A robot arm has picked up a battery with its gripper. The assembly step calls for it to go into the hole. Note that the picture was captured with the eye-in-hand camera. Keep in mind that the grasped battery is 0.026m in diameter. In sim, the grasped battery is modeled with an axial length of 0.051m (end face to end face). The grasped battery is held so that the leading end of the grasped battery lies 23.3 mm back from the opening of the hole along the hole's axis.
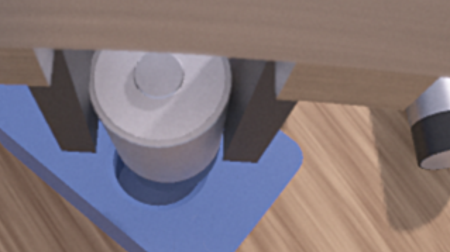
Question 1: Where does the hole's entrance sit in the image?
[158, 159]
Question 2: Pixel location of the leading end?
[169, 142]
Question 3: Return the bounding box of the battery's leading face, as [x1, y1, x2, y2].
[120, 95, 219, 191]
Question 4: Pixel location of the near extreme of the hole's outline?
[154, 204]
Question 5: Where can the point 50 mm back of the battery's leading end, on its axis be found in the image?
[159, 76]
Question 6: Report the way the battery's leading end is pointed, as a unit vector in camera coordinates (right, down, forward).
[0.17, 0.18, 0.97]
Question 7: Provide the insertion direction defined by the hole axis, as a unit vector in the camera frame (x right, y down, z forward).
[0.10, 0.29, 0.95]
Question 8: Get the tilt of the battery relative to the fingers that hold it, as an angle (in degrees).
5°
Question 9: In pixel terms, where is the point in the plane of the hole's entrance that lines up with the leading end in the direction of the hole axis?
[167, 169]
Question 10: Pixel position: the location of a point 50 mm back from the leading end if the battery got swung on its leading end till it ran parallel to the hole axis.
[178, 47]
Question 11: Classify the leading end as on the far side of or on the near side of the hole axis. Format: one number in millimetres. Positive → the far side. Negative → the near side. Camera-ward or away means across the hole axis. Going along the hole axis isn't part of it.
-3.0
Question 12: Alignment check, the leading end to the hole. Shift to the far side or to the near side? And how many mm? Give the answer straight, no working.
Far side, 3.0 mm
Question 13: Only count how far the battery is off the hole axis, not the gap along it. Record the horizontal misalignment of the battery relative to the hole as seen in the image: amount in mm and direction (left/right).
2.8 mm right
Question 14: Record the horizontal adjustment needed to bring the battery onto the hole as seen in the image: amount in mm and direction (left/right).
2.8 mm left
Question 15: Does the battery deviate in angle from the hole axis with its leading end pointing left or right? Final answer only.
Right
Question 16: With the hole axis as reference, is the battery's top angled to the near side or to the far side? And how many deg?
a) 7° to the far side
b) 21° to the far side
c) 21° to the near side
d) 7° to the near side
d
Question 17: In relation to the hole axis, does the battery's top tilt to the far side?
No
